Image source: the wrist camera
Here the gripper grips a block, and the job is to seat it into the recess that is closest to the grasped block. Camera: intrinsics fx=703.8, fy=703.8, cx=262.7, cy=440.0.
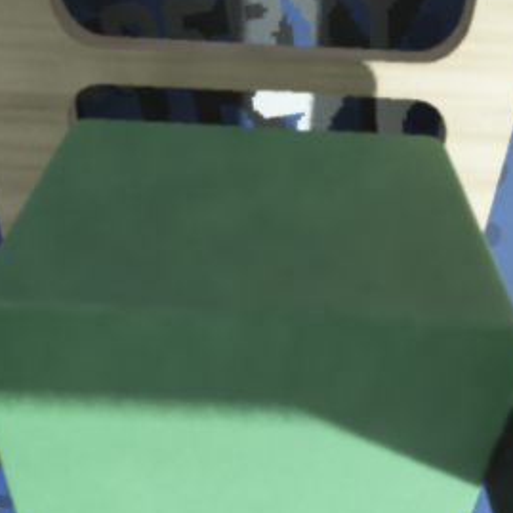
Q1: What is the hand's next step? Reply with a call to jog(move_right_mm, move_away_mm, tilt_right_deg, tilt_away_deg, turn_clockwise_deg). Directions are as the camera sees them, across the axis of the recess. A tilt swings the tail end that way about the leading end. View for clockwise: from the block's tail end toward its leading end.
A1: jog(-0.1, 1.2, 1, 0, 0)

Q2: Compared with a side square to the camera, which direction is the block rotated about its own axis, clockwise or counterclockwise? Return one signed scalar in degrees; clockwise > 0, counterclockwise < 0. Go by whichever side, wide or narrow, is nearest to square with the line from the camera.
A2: -1
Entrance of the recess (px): [254, 234]
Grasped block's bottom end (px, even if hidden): [253, 261]
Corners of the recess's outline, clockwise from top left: [61, 81], [455, 100], [400, 350], [98, 338]
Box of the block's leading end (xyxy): [65, 119, 449, 370]
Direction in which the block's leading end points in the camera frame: [0.02, -0.69, 0.72]
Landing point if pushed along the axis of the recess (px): [255, 228]
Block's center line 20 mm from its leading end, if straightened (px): [251, 335]
